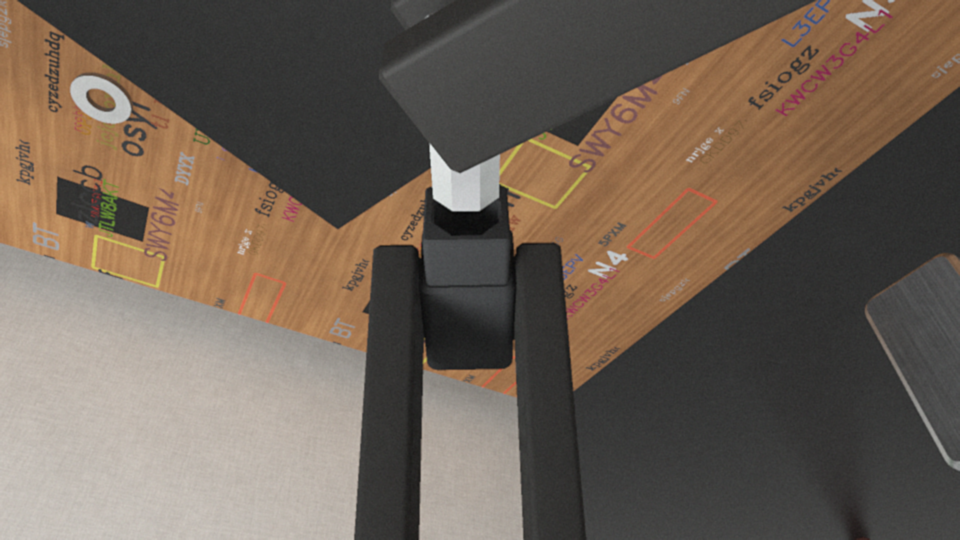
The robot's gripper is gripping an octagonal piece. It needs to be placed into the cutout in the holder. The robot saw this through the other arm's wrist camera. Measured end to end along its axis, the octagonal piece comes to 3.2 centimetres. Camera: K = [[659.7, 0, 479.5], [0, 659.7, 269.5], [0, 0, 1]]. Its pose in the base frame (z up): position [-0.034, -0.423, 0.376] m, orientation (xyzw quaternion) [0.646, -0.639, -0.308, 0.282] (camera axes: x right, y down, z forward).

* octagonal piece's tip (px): (466, 193)
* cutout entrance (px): (466, 211)
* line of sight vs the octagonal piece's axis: 50.3 degrees
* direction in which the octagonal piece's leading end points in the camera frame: [0.00, 0.69, 0.72]
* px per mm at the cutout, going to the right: 5.4
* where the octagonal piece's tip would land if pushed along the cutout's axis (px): (466, 211)
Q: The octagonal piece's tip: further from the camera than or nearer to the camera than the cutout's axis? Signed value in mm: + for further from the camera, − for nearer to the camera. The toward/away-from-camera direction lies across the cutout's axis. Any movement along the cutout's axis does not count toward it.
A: 0
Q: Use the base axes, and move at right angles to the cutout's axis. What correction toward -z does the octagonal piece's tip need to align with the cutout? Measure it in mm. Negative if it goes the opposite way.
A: 0
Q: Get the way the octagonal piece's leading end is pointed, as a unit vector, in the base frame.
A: [-1.00, 0.00, 0.05]
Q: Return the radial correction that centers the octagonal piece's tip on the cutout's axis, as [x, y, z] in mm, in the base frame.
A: [0.0, 0.1, 0.1]
